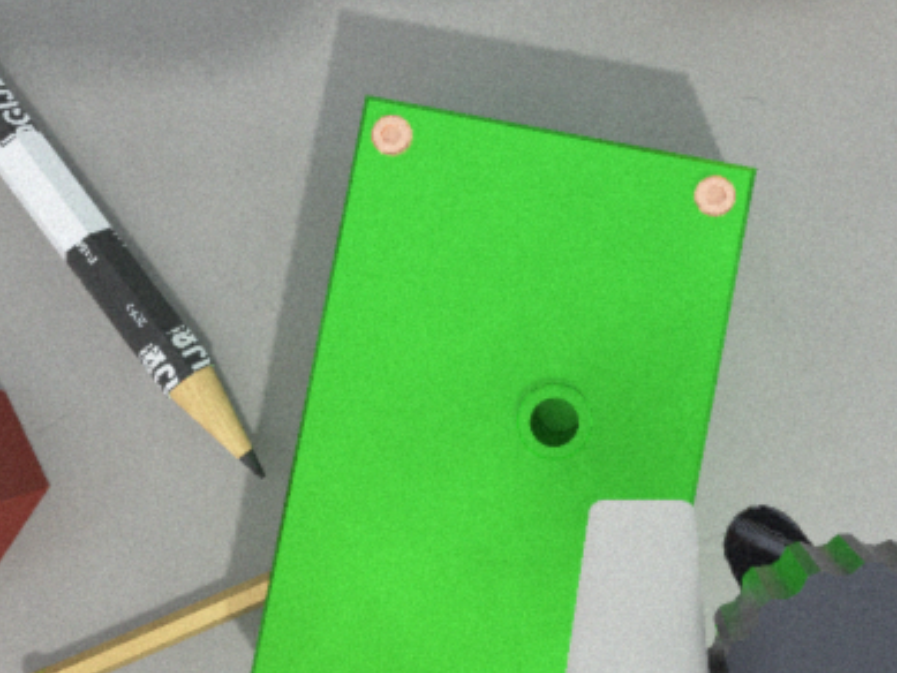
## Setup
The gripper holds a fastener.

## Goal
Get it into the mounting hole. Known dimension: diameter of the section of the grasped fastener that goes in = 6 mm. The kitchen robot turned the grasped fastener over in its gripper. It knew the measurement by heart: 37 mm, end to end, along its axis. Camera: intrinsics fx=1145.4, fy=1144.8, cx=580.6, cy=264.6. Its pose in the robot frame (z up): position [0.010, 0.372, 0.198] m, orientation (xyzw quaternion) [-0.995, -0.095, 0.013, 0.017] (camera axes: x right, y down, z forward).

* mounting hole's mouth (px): [554, 422]
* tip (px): [762, 543]
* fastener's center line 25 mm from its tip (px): [825, 645]
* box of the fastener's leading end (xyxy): [723, 504, 800, 582]
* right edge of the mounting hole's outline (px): [579, 422]
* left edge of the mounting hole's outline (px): [529, 422]
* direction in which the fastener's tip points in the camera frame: [0.02, 0.03, 1.00]
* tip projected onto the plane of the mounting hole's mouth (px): [687, 429]
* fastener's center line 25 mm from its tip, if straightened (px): [825, 640]

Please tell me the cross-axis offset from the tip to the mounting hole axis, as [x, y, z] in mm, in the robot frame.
[-19.2, -2.7, 0.0]

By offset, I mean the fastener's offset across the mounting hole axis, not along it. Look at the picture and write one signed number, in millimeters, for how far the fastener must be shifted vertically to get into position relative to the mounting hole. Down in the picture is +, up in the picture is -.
-1.0 mm

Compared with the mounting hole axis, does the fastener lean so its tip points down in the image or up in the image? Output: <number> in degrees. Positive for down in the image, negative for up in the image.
-1

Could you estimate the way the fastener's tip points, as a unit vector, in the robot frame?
[0.00, 0.01, -1.00]

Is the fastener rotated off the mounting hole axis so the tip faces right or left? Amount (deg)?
0°
